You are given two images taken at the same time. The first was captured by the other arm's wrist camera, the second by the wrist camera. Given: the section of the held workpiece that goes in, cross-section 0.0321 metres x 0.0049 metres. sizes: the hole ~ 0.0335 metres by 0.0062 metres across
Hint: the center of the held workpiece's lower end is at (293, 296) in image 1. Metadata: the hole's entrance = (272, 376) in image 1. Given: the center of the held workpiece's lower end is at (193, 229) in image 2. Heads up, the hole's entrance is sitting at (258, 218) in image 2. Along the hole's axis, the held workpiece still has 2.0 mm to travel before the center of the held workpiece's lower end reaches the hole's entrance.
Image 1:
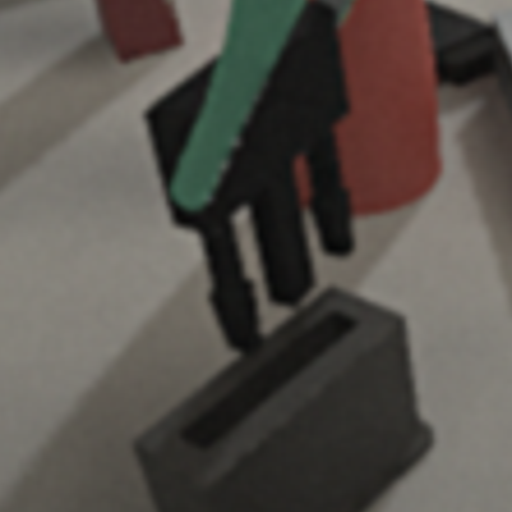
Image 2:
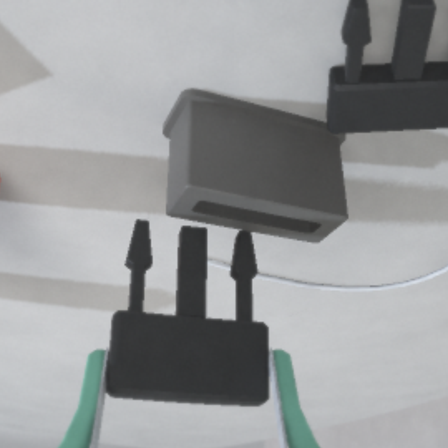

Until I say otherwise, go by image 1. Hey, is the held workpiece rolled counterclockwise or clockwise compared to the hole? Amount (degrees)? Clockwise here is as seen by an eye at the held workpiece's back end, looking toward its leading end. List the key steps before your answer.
Across its leading end, its midline runs from (281, 293) to (306, 300)
Matched to the hole, that would run from (282, 291) to (305, 301)
So it's rolled about 9° counterclockwise
Answer: Counterclockwise, 9°
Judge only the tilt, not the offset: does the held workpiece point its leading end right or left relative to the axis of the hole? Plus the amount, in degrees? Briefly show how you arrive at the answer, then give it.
Leading end at (293, 296)
30 mm back along its center line: (259, 130)
If it were straight, that would be at (259, 130)
The difference has a component of 0.0 px left
At about 7.16 px/mm, that's 0.0 / 7.16 = 0.0 mm
Its back end leans asin(0.0 / 30) = 0° that way
Answer: 0°
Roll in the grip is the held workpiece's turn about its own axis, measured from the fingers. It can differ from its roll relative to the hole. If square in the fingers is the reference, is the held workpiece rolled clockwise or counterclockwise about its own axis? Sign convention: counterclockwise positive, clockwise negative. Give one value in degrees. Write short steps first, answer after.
Across its leading end, its midline runs from (281, 293) to (306, 300)
Square in the fingers, that would run from (279, 294) to (308, 298)
So it's rolled about 11° clockwise
Answer: -11
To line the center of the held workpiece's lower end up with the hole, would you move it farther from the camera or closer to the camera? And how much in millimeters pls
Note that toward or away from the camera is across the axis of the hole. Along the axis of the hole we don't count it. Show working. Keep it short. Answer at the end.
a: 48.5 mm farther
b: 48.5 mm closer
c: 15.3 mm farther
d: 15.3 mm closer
Image 1: leading end at (293, 296), hole at (272, 376)
Image 2: leading end at (193, 229), hole at (258, 218)
Let g be the gap along the axis, d the offset away from image 1's camera, and s the offset to the right in image 1
s ≈ 5.8 mm
In image 1 it looks 11.3 mm out along the axis: 0.77 g + 0.64 d - 0.01 s = 11.3
In image 2 it looks -16.3 mm across the axis (right is positive): -0.9 d - 0.43 s = -16.3
Solving: g = 2.0 mm, d = 15.3 mm
Answer: d
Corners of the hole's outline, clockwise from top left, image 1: (175, 435), (332, 308), (362, 321), (205, 452)
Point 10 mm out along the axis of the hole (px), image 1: (259, 323)
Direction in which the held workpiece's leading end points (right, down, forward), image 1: [0.11, 0.71, 0.69]
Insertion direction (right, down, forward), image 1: [0.11, 0.71, 0.69]
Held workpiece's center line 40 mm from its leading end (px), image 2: (188, 389)
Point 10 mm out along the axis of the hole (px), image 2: (259, 255)
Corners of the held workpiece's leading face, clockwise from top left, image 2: (136, 218), (252, 231), (246, 239), (133, 227)
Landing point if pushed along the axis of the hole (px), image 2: (193, 222)
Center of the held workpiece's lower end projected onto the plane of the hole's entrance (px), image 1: (295, 307)
